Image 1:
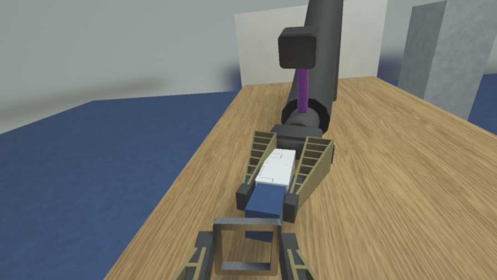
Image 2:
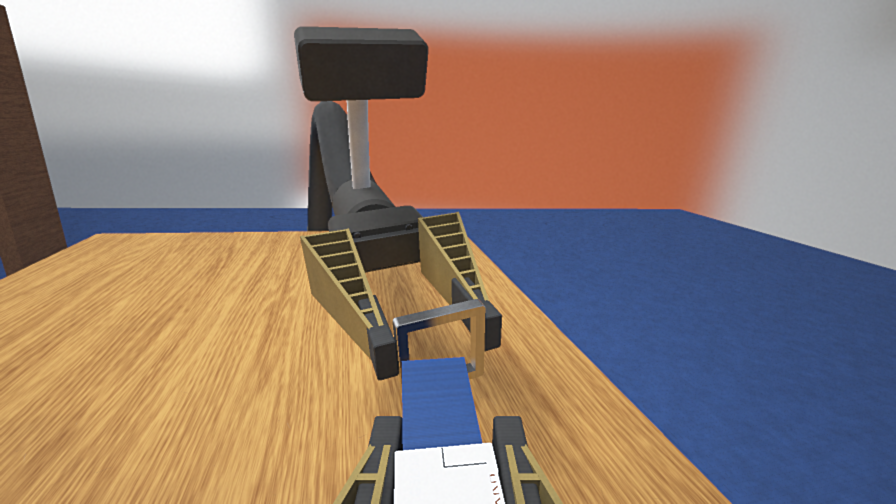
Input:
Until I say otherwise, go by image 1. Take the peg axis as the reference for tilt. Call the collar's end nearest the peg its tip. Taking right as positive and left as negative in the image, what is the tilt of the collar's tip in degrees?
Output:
-14.8°
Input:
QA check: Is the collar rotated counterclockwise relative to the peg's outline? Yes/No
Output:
No
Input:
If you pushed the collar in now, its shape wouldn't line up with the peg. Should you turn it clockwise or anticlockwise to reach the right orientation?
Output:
Turn it anticlockwise.
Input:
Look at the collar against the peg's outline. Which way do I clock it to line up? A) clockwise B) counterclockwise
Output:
B
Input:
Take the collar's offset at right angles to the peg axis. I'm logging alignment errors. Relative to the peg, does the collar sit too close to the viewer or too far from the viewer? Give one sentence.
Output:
It sits too far from the viewer.
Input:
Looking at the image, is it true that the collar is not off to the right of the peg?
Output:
Yes
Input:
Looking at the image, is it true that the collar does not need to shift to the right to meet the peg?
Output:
No
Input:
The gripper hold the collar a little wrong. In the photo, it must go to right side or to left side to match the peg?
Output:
Right side
